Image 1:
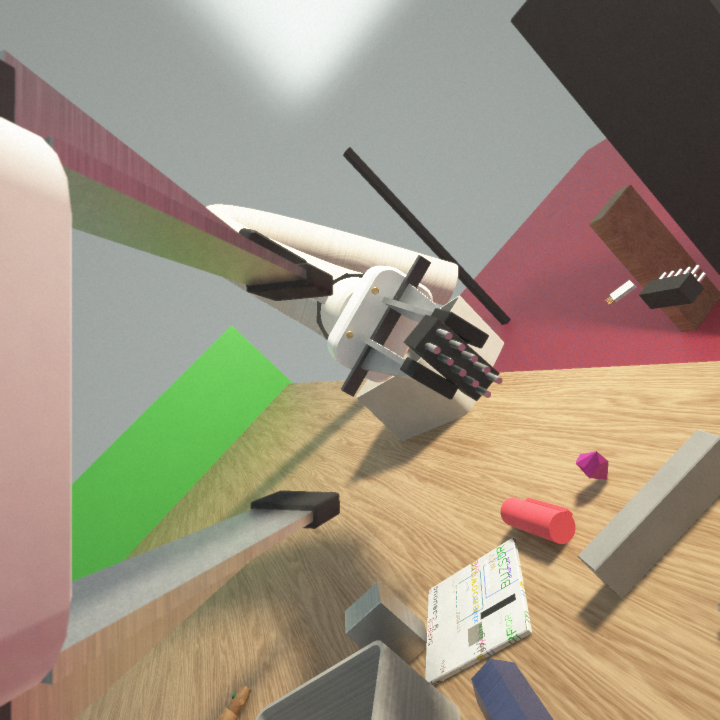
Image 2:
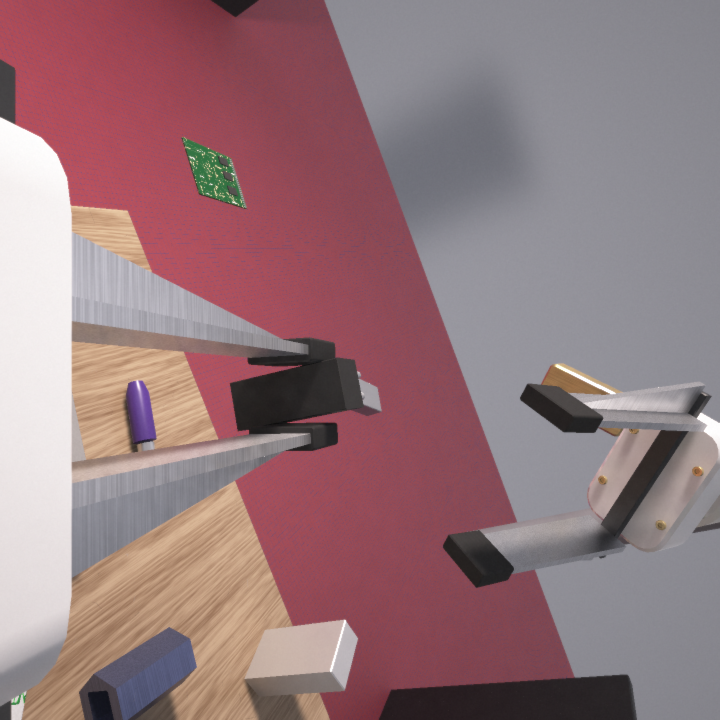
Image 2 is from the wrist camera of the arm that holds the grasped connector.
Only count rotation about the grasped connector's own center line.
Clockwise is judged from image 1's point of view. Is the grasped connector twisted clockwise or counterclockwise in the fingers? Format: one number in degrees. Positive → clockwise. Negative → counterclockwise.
10
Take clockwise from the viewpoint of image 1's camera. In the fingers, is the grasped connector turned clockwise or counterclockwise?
clockwise
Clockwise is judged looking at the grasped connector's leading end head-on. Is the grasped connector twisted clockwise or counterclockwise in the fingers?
clockwise
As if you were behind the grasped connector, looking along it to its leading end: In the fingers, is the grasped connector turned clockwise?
no
